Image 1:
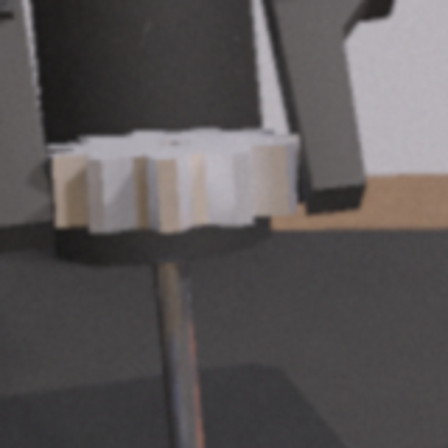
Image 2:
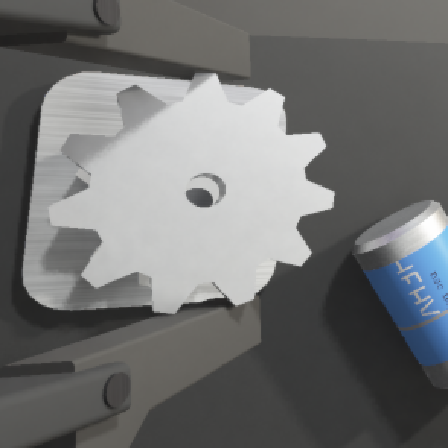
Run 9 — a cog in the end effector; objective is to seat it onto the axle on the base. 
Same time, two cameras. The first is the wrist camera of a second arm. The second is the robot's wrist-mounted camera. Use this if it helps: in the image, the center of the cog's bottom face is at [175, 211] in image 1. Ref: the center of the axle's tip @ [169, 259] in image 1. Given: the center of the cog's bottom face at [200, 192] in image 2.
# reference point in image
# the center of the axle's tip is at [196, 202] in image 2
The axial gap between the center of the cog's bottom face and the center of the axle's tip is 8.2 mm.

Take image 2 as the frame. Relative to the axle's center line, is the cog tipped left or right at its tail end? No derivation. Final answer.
Left
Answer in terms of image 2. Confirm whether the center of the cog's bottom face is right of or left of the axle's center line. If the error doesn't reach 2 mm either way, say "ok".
ok
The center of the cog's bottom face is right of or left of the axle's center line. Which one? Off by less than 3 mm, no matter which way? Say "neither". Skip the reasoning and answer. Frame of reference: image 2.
neither
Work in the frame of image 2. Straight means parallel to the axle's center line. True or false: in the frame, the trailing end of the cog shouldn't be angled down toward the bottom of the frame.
False
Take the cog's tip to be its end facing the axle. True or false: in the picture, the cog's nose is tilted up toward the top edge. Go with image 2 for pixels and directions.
False
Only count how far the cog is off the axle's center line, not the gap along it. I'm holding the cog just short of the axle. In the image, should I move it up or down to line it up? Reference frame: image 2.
down
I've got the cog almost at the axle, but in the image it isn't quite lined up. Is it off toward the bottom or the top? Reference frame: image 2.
top
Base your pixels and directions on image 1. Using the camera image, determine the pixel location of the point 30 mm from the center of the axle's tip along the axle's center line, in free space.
[153, 85]
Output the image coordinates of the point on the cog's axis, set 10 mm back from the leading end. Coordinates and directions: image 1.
[172, 153]
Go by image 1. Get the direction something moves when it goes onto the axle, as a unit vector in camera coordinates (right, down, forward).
[0.08, 0.99, 0.13]
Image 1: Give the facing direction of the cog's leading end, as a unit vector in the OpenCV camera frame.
[0.04, 0.99, 0.10]
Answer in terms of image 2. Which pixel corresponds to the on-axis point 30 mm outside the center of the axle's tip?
[215, 203]
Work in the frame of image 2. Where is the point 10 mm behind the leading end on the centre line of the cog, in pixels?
[205, 190]
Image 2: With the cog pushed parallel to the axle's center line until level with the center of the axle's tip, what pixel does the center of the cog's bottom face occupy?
[196, 193]
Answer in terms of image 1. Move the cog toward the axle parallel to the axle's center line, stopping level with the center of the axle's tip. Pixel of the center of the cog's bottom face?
[180, 258]
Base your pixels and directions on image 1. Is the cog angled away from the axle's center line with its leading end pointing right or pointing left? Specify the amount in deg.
2° left
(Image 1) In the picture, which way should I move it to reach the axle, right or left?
left
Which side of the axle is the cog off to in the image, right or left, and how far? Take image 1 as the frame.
Right, 1.9 mm
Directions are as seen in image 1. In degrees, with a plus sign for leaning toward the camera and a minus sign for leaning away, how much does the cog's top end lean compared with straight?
-2°
